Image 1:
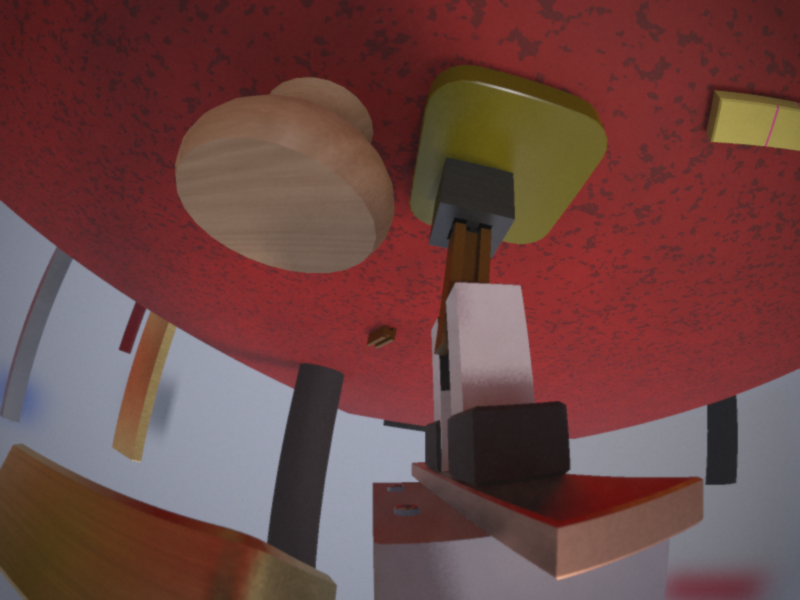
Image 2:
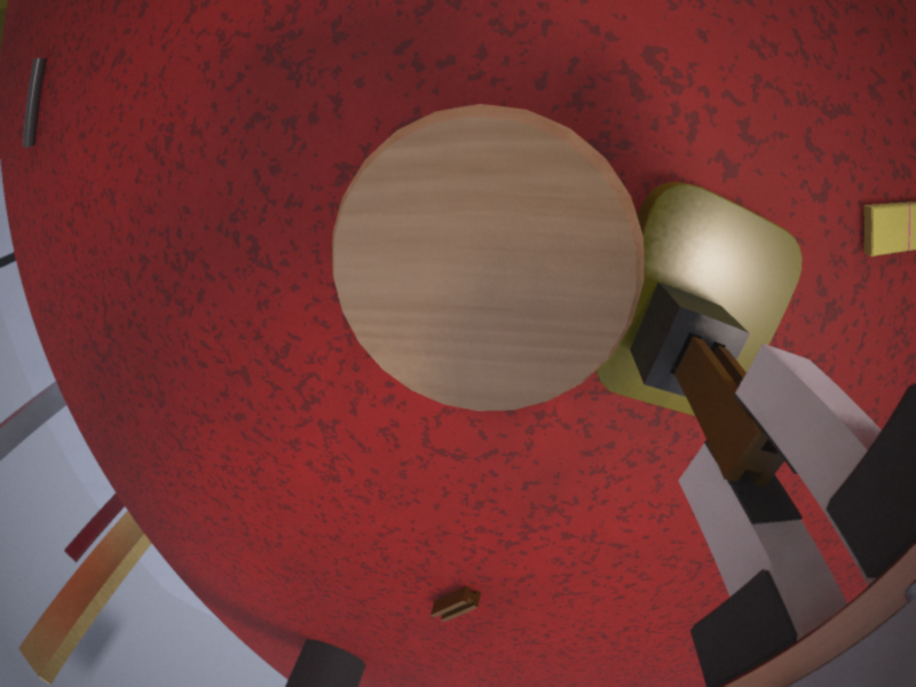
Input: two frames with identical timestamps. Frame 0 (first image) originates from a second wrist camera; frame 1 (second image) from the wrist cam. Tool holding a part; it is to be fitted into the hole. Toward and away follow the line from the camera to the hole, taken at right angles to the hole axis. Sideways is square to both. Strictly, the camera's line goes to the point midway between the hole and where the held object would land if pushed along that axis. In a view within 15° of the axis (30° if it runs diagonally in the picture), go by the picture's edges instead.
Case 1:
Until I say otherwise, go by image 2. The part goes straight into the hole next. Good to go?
Yes. It's lined up and straight, so push it straight in.
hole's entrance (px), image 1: (468,232)
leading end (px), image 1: (469,236)
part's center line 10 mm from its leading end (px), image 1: (467,263)
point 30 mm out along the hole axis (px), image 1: (460,322)
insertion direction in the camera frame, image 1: [0.16, -0.90, 0.39]
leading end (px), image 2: (701,361)
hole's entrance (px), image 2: (698,359)
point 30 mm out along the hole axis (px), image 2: (744,433)
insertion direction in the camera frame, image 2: [0.18, -0.45, 0.87]
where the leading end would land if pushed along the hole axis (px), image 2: (699,358)
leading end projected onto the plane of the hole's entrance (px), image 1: (469,232)
